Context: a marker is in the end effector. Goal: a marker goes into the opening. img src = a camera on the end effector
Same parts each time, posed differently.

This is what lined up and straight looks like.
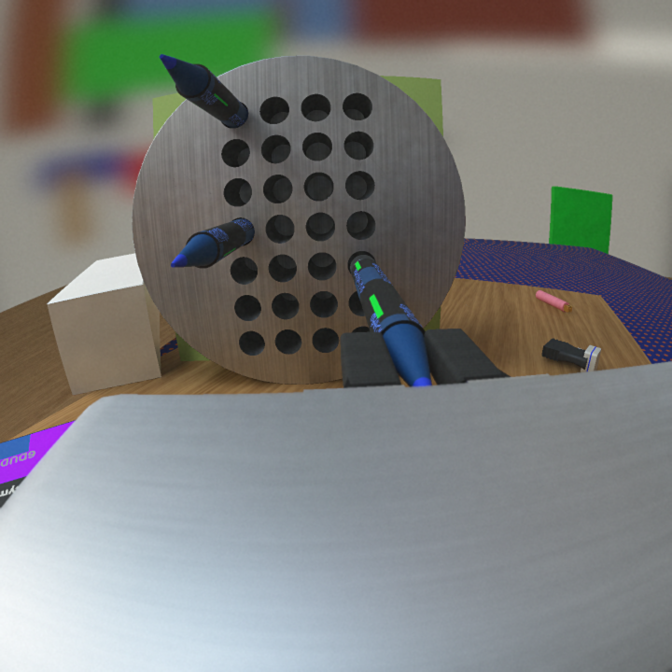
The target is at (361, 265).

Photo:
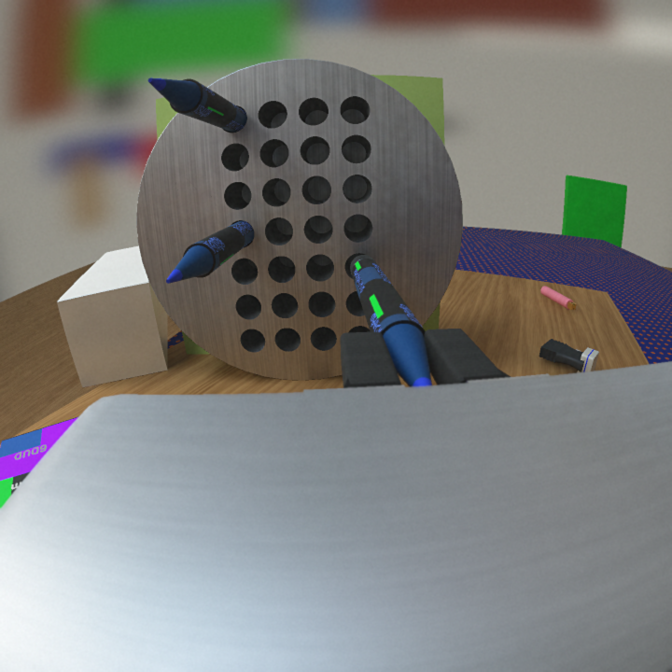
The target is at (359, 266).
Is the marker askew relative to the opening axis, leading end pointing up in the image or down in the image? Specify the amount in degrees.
Down, 3°

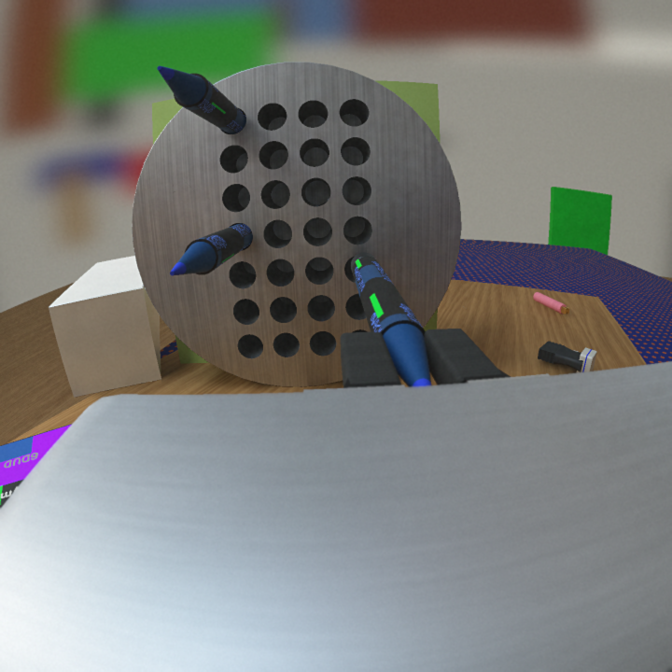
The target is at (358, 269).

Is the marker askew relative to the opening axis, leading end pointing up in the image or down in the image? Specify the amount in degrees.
Up, 1°

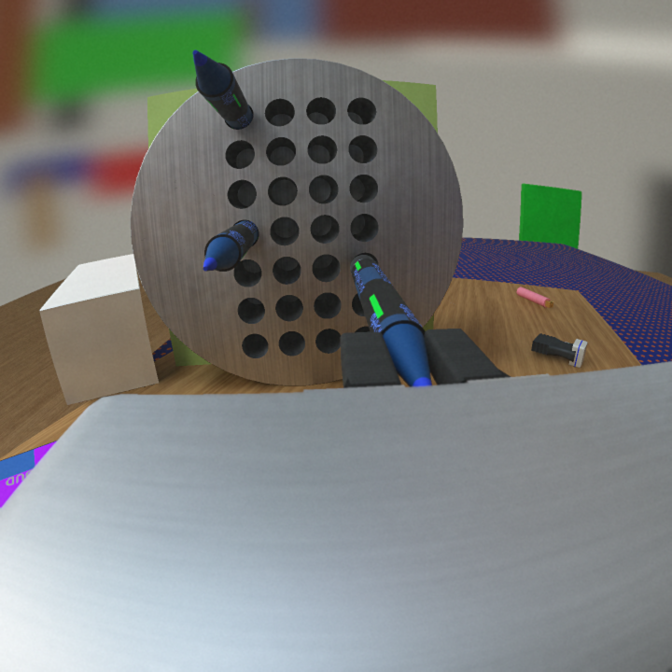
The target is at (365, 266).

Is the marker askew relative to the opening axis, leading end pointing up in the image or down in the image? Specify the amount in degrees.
0°

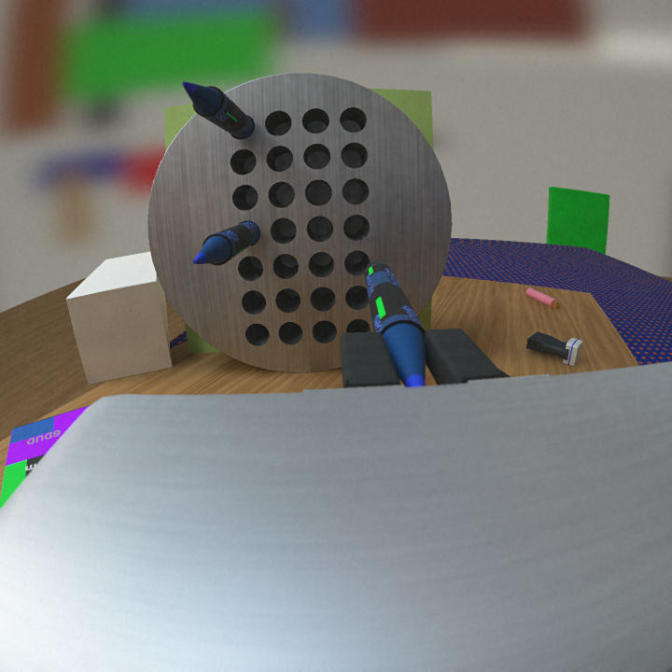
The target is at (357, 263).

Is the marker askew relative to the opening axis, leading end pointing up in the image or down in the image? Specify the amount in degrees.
Down, 2°
